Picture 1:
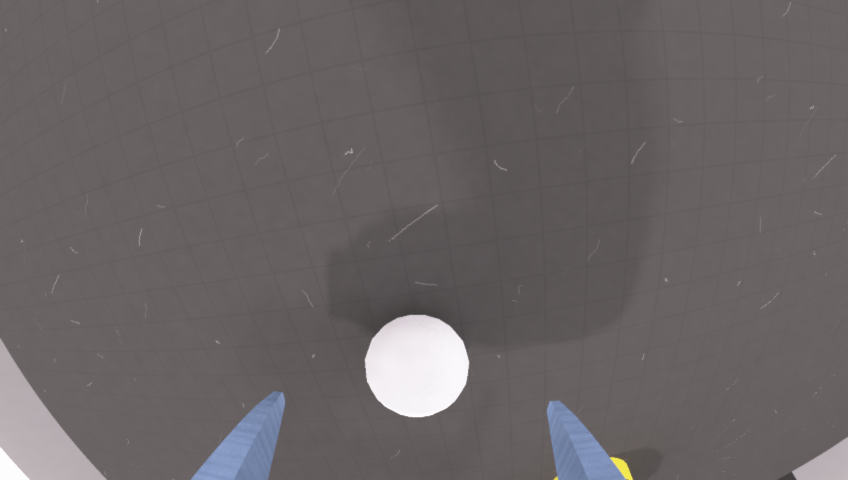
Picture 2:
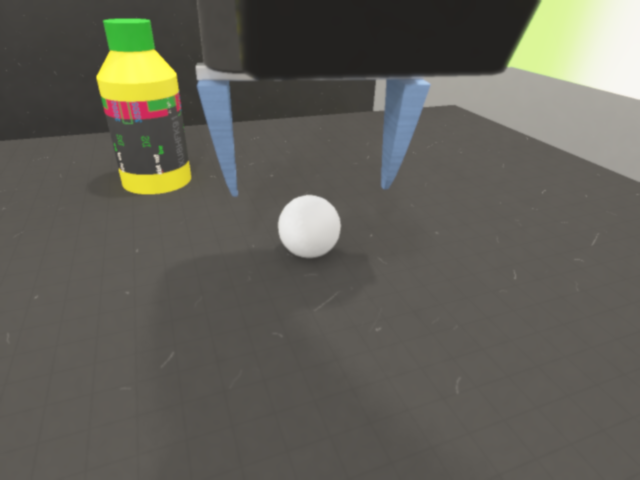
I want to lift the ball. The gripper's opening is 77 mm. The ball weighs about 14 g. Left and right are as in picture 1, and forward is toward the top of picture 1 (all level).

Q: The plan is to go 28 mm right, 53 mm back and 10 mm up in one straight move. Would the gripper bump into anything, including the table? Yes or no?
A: No
